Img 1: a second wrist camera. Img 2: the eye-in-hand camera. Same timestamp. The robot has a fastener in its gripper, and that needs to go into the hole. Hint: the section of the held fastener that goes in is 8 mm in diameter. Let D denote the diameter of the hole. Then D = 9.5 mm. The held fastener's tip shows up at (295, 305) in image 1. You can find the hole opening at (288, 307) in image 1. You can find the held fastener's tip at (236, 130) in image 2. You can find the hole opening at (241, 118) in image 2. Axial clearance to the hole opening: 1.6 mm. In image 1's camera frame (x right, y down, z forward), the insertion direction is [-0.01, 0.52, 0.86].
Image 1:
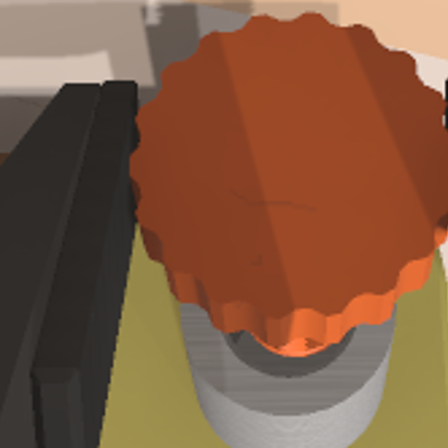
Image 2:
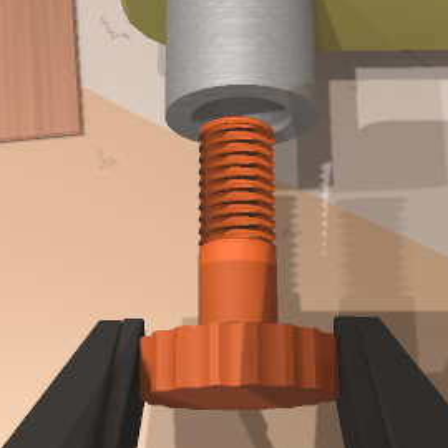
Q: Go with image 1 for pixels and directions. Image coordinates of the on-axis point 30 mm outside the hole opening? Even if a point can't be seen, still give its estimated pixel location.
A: (285, 145)
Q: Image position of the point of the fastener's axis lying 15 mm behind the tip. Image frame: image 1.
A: (294, 233)
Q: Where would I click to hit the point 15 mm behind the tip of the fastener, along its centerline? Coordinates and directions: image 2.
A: (237, 270)
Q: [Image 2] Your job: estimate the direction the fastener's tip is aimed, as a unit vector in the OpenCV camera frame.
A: [-0.01, -0.96, 0.30]
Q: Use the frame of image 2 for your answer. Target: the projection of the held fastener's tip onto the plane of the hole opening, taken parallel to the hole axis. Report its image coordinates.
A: (236, 117)
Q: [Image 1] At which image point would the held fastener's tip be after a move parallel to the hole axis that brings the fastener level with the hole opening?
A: (295, 311)
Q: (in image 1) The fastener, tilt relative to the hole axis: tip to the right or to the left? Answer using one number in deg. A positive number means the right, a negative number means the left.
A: 0
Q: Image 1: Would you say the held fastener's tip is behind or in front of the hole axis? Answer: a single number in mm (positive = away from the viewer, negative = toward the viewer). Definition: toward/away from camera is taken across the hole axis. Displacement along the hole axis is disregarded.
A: -0.4
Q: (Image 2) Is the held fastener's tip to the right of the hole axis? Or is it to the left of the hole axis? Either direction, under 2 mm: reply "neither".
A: neither
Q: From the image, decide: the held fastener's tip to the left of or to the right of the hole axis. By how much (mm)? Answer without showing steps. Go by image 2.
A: 0.5 mm left
